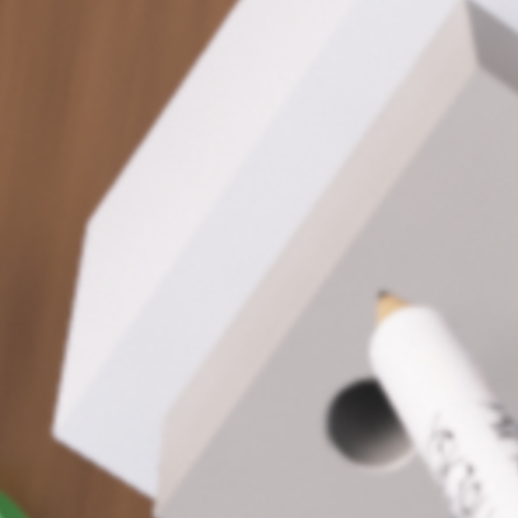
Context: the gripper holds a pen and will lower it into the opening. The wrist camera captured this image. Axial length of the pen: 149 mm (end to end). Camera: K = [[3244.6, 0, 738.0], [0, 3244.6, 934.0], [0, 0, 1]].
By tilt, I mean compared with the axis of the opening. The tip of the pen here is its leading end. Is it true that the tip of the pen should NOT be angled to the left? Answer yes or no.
yes
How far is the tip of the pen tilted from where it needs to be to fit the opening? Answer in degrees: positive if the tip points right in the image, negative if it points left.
-9°
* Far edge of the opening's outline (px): (377, 468)
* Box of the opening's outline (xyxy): [327, 380, 421, 468]
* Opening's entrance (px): (374, 425)
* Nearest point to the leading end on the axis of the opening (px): (376, 452)
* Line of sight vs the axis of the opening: 21°
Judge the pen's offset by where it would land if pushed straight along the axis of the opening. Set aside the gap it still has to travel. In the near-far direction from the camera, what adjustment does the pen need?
Move it farther from the camera.
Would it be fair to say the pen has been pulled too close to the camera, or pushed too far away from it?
pulled
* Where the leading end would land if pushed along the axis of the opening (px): (380, 268)
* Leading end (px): (382, 294)
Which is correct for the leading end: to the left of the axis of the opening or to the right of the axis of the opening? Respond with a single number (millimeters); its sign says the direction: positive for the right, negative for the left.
1.6
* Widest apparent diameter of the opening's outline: 94 px
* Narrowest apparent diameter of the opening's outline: 88 px
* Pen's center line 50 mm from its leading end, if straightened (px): (397, 496)
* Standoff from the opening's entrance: 7.4 mm
